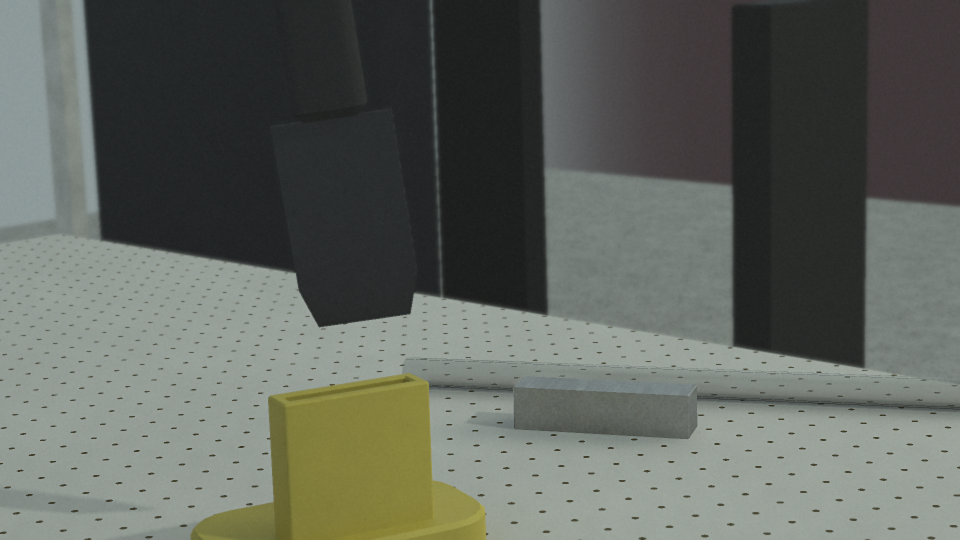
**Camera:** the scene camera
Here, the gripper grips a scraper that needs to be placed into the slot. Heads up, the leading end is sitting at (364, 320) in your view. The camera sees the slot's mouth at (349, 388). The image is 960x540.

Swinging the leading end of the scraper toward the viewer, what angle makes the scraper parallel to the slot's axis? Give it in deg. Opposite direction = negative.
1
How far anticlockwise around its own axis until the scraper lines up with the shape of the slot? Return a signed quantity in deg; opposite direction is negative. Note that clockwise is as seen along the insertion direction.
29
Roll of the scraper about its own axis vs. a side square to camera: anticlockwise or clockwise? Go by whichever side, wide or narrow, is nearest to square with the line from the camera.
Clockwise
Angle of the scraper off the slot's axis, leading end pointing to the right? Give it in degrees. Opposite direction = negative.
7
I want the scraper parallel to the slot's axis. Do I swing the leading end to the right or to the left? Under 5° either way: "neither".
Left
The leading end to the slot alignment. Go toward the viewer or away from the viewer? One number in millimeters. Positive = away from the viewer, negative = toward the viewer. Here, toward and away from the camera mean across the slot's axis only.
-10
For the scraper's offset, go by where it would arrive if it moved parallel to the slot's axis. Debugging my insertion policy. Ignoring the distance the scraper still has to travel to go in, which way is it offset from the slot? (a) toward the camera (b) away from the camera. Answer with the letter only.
b
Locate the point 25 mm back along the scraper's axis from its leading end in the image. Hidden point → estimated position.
(344, 198)
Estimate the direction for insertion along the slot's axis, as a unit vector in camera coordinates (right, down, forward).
[0.03, 0.98, 0.19]
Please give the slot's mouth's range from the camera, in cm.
34.7 cm
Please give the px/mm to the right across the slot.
5.2
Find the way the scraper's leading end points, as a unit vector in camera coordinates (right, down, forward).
[0.15, 0.97, 0.21]
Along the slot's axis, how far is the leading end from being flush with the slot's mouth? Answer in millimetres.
11 mm
